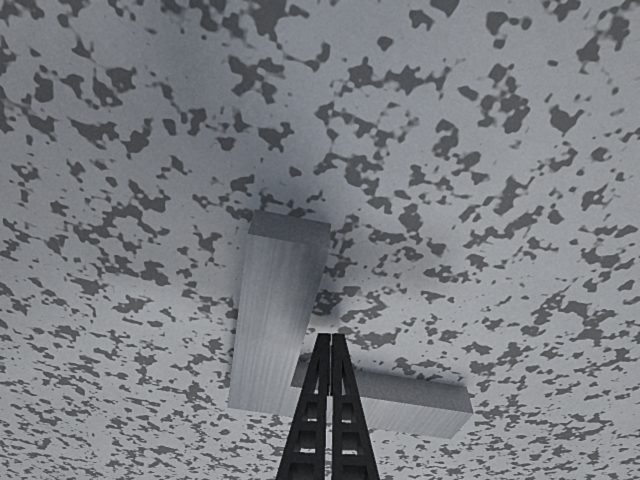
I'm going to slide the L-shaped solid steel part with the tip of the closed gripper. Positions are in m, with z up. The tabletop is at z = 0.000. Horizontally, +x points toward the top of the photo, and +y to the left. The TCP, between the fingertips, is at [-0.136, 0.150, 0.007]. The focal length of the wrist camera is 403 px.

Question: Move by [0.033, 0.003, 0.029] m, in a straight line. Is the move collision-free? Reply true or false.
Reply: true

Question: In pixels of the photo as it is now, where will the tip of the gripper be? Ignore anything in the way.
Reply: [317, 351]

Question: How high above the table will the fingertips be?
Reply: 0.036 m

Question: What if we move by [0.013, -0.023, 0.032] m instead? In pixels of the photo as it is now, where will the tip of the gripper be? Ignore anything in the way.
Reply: [418, 412]

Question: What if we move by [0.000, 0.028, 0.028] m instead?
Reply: [231, 416]

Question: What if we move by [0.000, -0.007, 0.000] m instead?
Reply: [351, 340]

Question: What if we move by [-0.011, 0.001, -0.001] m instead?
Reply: [328, 356]
